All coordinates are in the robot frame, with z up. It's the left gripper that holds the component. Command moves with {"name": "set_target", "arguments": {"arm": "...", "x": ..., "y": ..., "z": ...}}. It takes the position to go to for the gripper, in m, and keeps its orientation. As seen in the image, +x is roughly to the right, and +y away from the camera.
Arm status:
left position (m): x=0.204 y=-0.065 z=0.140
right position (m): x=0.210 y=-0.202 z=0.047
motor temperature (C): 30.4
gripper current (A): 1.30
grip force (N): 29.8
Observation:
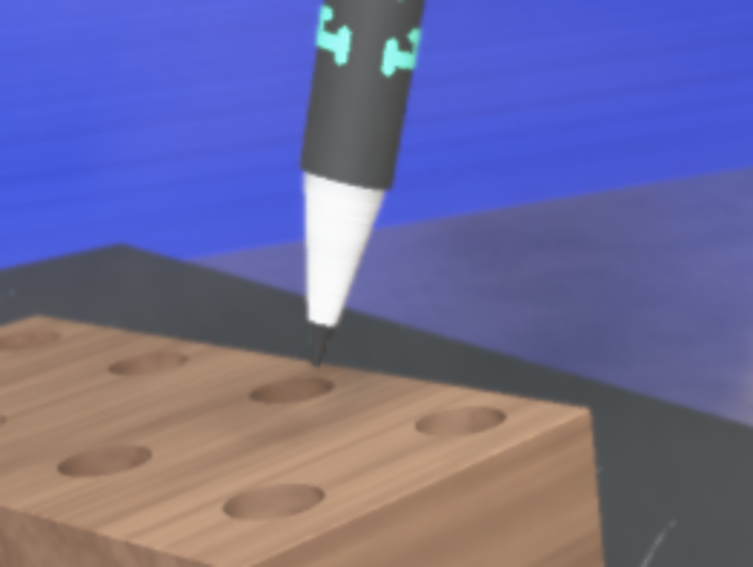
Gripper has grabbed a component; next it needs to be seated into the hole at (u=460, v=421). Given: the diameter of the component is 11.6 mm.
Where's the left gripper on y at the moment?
-0.065 m

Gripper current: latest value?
1.30 A

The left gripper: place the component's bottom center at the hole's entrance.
{"name": "set_target", "arguments": {"arm": "left", "x": 0.221, "y": -0.060, "z": 0.130}}
